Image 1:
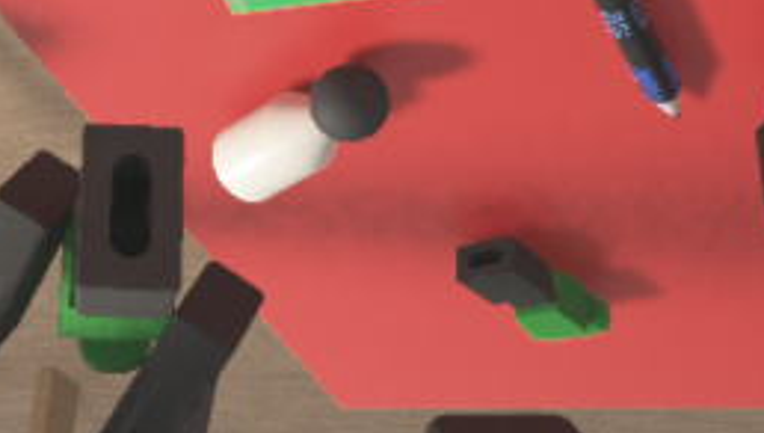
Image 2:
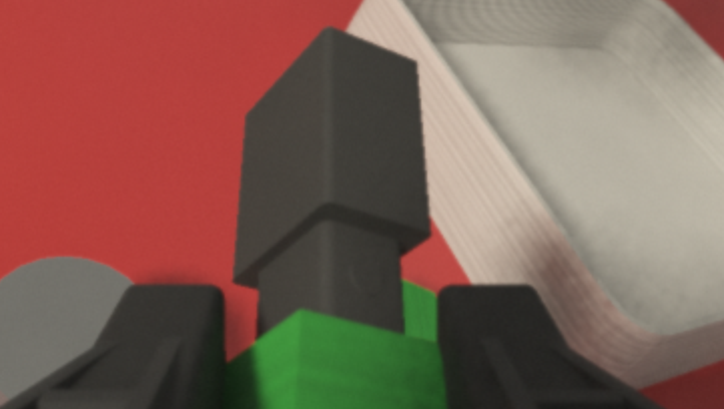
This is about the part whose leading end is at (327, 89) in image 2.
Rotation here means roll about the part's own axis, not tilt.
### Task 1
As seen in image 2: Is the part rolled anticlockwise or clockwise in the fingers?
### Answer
clockwise

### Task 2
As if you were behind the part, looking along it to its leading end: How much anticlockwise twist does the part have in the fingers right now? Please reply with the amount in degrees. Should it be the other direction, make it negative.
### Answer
-31.3

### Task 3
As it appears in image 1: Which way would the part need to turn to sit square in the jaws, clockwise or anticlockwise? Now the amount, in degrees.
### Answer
clockwise, 31.3 deg

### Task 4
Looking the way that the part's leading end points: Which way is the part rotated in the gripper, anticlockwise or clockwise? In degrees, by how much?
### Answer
clockwise, 31.3 deg
